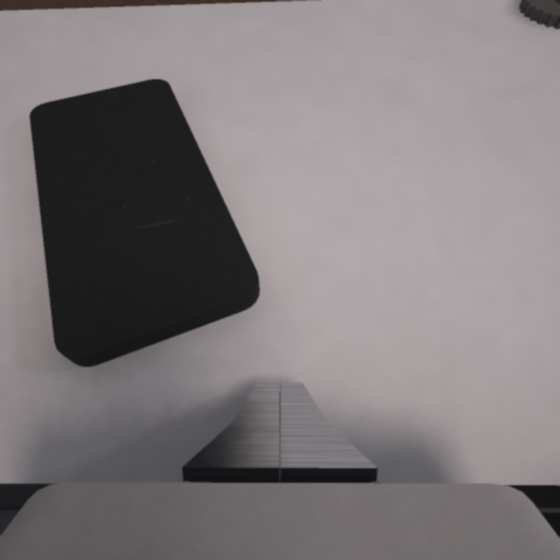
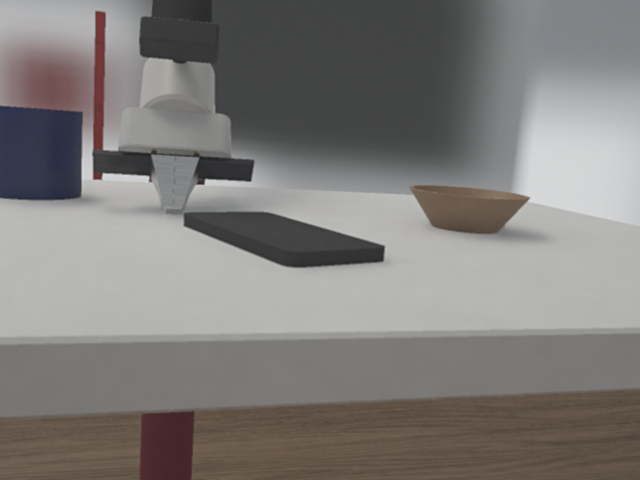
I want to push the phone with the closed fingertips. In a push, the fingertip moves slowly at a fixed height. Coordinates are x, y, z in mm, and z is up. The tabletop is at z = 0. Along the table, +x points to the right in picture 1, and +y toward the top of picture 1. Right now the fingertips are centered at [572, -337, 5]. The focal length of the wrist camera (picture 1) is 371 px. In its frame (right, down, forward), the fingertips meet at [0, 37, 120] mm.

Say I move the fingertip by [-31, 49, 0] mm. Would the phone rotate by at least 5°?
No.
